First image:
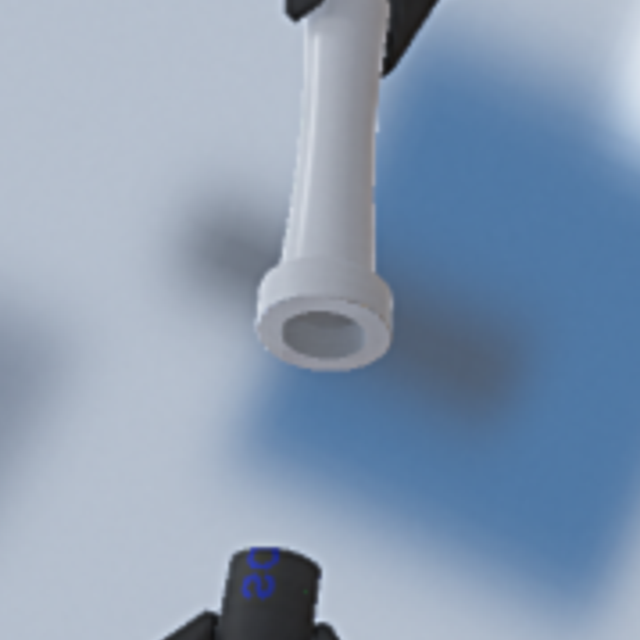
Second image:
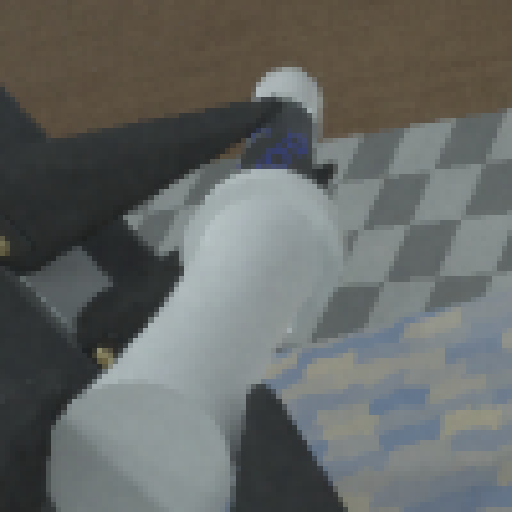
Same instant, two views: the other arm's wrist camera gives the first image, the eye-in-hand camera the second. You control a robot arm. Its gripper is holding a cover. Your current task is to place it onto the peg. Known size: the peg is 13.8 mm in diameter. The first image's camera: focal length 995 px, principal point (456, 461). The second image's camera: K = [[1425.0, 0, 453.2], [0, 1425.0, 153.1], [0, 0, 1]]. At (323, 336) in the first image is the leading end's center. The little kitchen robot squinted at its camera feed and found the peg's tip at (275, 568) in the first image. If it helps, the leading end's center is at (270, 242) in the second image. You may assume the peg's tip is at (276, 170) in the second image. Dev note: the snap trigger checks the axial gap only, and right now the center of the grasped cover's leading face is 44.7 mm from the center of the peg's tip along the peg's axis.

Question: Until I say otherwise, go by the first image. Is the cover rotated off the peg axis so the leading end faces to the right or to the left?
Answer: right

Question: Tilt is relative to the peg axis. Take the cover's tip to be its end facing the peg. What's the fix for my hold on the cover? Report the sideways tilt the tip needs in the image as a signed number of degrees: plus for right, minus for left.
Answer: -4°

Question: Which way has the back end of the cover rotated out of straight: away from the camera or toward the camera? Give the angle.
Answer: Toward the camera, 5°

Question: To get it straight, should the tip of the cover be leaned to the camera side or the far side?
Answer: Lean it 5° to the camera side.

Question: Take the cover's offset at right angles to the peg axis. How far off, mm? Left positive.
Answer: -2 mm

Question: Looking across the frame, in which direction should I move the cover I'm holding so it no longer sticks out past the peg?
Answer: To the left.

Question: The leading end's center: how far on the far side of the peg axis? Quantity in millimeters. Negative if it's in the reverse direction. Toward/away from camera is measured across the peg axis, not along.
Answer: -1

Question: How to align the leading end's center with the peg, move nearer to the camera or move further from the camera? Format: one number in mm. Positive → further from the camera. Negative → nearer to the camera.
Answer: 1
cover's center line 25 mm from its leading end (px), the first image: (331, 223)
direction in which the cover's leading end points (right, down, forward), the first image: [0.00, 0.89, -0.45]
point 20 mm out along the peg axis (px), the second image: (273, 194)
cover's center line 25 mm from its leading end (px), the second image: (242, 291)
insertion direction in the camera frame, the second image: [-0.09, -0.19, 0.98]
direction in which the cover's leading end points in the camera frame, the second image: [0.02, -0.20, 0.98]
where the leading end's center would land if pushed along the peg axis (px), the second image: (279, 181)
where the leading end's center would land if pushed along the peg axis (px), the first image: (287, 566)
